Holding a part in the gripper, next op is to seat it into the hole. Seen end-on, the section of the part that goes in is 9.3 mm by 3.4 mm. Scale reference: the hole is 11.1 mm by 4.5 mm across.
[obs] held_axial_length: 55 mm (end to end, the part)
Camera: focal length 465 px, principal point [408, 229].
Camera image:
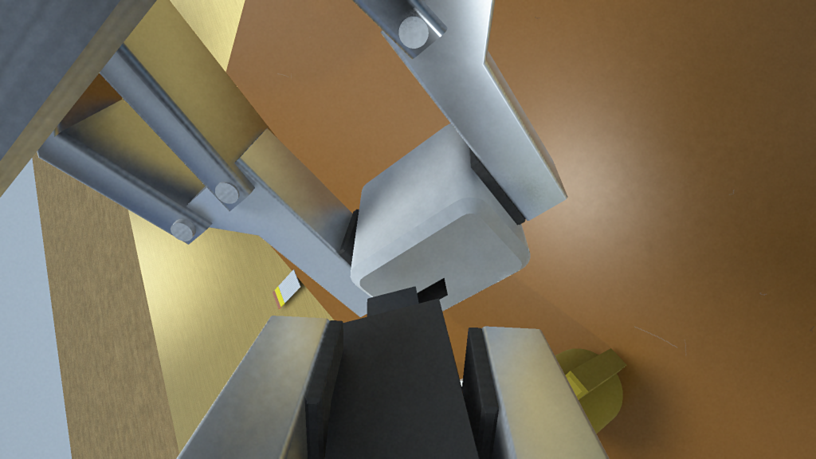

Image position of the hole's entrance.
[428, 296]
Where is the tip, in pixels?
[393, 299]
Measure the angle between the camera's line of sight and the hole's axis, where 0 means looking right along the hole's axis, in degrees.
47
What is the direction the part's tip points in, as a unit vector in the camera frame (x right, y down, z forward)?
[-0.07, -0.38, 0.92]
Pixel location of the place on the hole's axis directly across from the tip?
[429, 314]
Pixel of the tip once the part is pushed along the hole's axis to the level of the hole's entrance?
[394, 280]
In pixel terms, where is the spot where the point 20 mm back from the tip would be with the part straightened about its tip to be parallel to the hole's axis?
[390, 396]
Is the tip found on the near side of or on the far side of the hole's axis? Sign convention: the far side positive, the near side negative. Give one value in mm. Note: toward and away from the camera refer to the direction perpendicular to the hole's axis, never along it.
-4.5
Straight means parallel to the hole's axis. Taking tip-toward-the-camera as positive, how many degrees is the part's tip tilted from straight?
-17 degrees
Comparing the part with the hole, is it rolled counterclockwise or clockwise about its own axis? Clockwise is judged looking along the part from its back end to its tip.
clockwise
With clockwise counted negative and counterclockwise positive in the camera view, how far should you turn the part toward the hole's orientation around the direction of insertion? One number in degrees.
+26°
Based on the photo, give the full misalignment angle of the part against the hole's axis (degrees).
17
